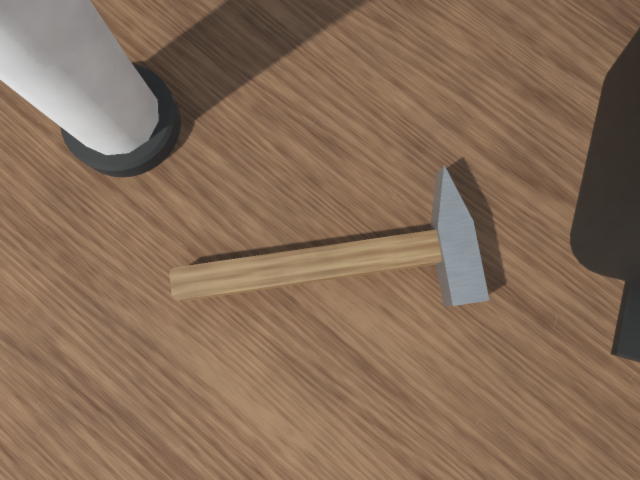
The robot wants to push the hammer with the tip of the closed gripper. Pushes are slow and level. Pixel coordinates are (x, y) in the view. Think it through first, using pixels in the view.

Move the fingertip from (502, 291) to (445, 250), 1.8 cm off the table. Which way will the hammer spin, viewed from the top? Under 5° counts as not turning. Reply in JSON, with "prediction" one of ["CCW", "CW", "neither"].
Center of mass: (438, 250)
Looking along the push, its line passes 0.2 cm right of the center of mass.
The fingertip meets that side 45° from head-on, so it slides along it, and the force ends up left of the center of mass.
That turns it clockwise.
Answer: {"prediction": "CW"}
